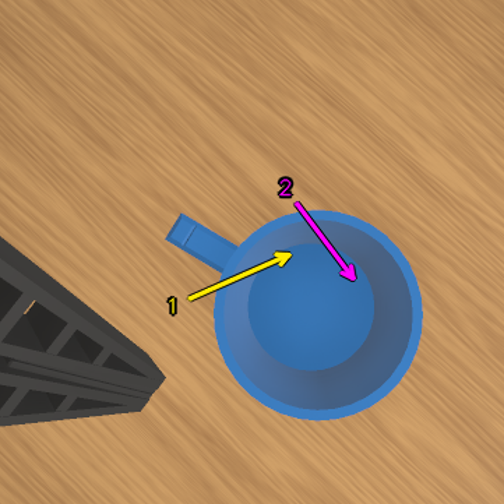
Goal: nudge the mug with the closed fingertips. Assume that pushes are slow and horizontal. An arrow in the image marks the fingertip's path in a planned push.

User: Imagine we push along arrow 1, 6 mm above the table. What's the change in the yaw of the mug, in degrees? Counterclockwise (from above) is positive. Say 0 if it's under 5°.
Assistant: -40
